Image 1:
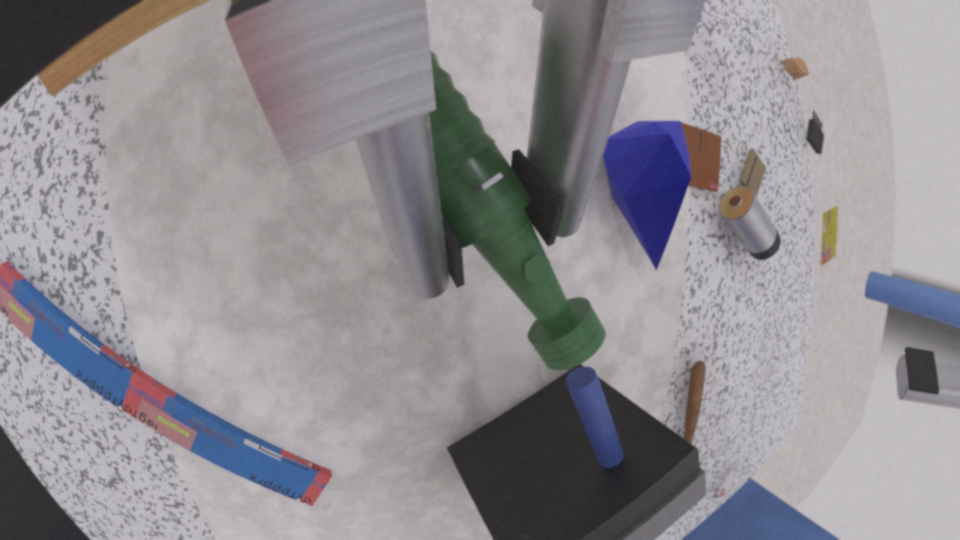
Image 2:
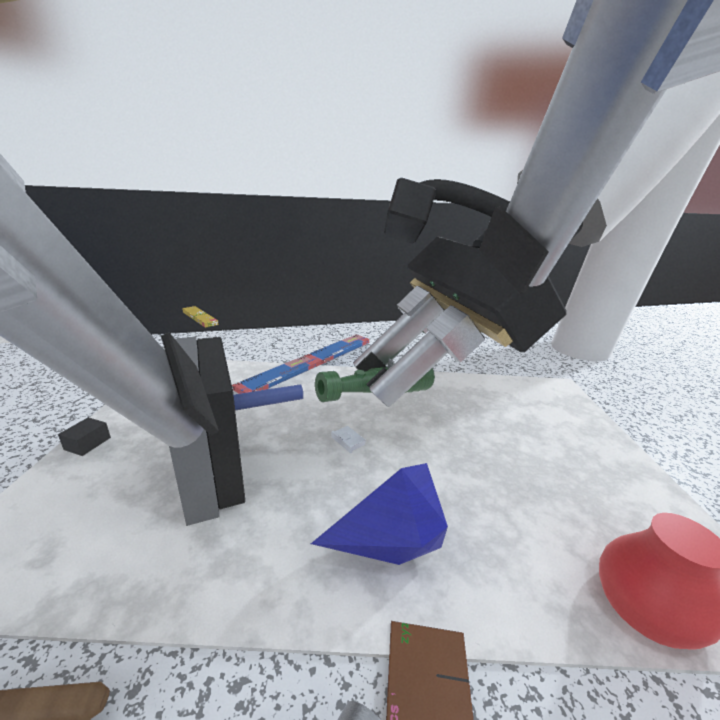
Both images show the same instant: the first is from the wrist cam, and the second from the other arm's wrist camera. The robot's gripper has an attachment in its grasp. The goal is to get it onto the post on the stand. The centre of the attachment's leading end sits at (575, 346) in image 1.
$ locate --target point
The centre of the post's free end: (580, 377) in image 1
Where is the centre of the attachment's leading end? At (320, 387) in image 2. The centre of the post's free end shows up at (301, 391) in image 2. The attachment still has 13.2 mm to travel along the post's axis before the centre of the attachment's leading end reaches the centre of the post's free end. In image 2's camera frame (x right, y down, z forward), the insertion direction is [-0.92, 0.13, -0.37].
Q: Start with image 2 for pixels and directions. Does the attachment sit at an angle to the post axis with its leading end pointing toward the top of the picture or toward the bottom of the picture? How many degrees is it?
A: 3° up
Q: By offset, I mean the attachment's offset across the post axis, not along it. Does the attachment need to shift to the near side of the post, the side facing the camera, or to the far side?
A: far
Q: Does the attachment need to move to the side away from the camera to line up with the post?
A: Yes
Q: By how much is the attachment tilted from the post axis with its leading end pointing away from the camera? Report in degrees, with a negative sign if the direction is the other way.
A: -10
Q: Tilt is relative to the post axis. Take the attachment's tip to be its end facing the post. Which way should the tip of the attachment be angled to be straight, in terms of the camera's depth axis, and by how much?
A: Away from the camera, 10°
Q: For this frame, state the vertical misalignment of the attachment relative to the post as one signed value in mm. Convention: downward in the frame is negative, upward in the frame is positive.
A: +0.9 mm
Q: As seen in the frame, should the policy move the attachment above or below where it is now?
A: Below
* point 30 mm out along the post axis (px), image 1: (551, 301)
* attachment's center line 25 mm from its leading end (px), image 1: (533, 280)
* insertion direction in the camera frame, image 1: [0.40, 0.85, 0.34]
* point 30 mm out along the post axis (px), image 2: (343, 384)
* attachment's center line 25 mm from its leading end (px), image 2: (352, 383)
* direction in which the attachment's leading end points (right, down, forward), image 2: [-0.85, 0.06, -0.53]
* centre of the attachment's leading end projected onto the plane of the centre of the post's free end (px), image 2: (302, 390)
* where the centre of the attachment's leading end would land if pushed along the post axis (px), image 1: (586, 377)
